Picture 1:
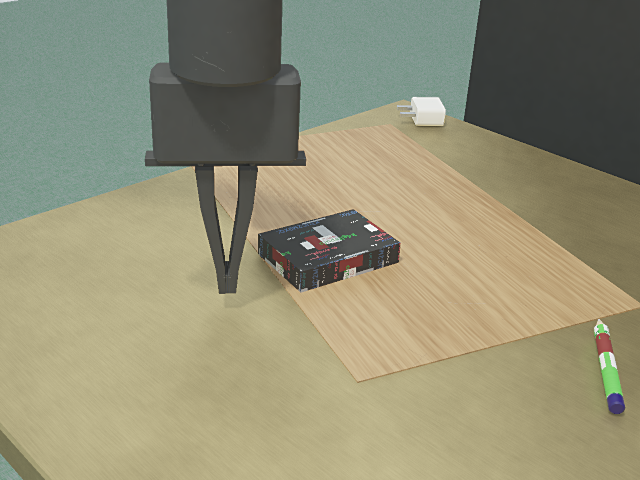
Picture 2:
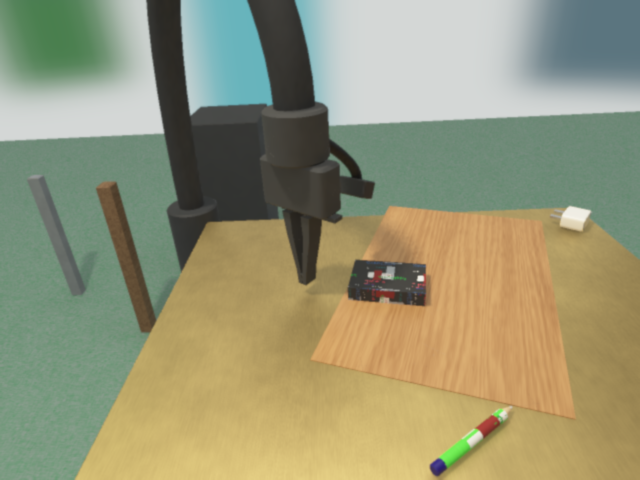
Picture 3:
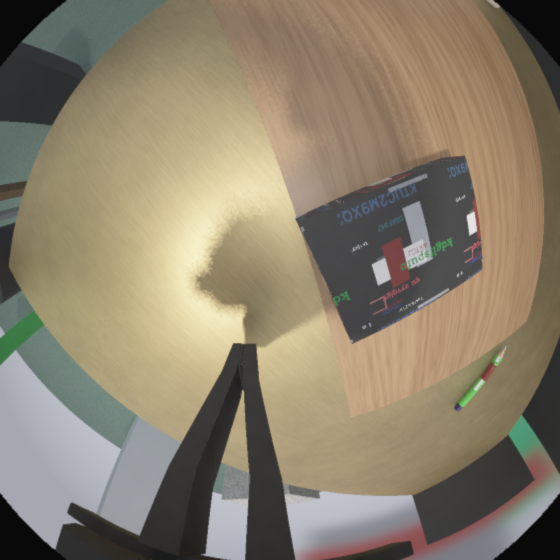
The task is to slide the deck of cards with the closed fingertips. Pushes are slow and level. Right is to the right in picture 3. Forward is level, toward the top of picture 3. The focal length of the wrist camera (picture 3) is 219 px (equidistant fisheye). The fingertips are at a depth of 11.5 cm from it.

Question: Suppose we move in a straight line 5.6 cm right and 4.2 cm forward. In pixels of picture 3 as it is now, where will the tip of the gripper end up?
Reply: [358, 287]

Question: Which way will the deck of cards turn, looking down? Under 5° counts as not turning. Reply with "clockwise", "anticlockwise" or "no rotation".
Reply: no rotation

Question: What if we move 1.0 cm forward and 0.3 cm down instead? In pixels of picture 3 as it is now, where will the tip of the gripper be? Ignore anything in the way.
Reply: [244, 340]

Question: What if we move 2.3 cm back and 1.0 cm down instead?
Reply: [251, 372]

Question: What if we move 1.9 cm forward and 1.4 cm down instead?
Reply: [246, 315]
